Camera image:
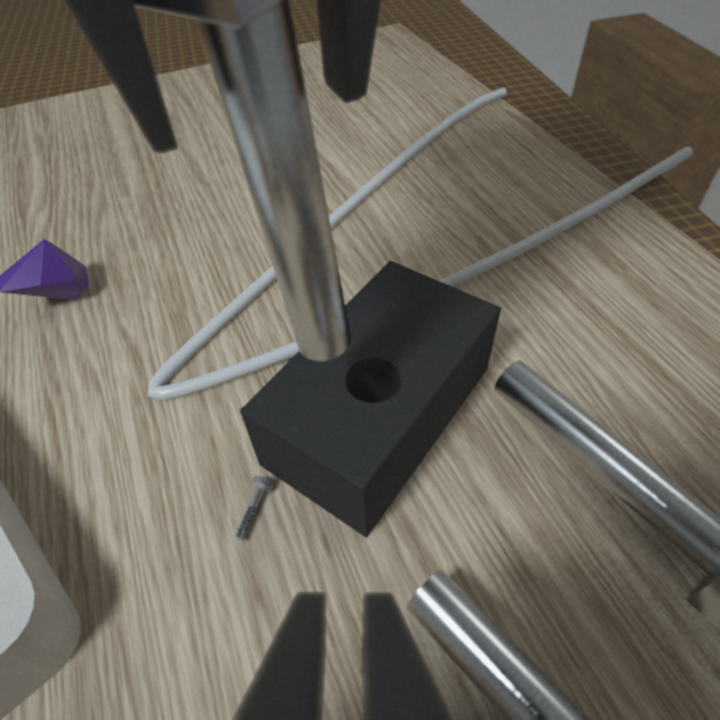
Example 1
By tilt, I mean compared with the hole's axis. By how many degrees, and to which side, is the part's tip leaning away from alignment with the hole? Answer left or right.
4 degrees, right
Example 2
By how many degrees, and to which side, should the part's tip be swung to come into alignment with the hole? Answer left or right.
4 degrees, left
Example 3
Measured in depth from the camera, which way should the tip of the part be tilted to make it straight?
Toward the camera
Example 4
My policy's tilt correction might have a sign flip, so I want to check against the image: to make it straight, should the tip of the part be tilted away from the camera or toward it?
The tip should be tilted toward the camera.
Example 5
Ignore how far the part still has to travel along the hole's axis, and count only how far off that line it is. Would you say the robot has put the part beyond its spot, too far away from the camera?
No
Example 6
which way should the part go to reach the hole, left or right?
right
